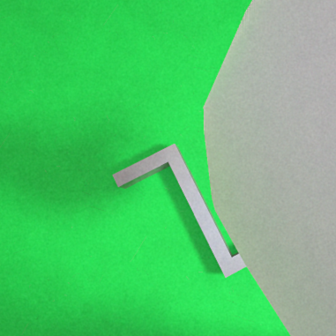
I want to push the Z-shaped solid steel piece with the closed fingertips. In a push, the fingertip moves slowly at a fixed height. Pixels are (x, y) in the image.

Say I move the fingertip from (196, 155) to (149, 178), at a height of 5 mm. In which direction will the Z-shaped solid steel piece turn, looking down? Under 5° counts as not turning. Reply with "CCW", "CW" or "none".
CCW
